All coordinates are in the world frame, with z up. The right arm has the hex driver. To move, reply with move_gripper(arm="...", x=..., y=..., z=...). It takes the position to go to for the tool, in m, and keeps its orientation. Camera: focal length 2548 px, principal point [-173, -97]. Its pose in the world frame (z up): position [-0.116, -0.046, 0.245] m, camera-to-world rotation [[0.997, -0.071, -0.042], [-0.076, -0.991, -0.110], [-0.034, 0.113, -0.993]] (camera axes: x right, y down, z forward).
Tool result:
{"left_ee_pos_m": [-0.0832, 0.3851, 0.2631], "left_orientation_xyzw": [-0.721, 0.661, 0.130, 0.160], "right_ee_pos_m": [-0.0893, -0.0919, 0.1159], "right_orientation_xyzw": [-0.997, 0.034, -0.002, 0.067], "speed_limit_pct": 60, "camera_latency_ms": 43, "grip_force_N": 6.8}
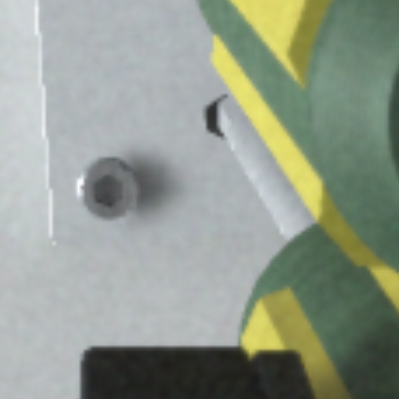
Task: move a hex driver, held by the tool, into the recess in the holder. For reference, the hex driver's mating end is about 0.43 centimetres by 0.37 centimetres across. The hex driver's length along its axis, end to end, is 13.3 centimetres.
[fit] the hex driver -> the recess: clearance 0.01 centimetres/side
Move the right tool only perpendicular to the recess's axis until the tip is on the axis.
move_gripper(arm="right", x=-0.0895, y=-0.0940, z=0.1159)
